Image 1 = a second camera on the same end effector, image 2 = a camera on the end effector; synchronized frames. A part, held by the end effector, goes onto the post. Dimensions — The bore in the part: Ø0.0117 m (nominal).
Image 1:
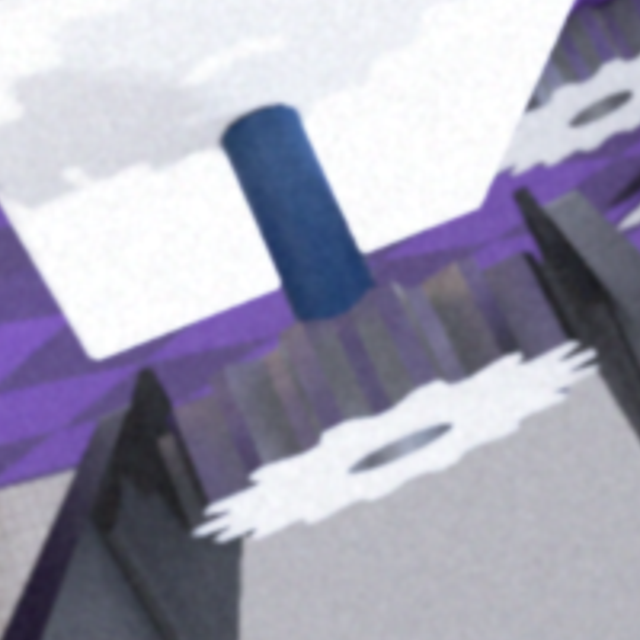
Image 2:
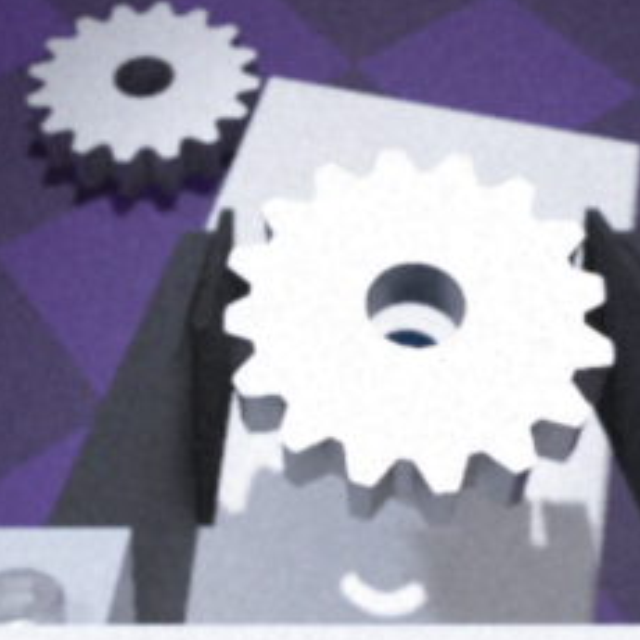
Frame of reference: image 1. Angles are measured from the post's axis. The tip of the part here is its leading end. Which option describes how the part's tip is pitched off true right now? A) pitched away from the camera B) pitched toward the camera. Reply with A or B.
A

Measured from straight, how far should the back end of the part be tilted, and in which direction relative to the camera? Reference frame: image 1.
4°, away from the camera

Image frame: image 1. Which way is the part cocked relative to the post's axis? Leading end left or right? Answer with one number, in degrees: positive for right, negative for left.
-1
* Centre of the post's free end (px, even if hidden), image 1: (355, 344)
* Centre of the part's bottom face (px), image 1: (360, 361)
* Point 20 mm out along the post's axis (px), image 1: (438, 533)
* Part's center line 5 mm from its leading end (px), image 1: (381, 407)
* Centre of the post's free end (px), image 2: (408, 356)
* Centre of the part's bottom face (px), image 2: (411, 347)
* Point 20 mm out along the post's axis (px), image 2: (421, 250)
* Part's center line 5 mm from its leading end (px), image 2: (413, 325)
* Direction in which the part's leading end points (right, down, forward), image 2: [0.02, 0.62, 0.78]
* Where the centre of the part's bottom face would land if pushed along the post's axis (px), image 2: (410, 355)
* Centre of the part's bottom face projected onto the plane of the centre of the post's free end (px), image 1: (353, 345)

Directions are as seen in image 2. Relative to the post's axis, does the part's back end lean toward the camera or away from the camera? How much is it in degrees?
4° toward

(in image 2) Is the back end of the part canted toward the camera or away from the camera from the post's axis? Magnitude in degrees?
4° toward
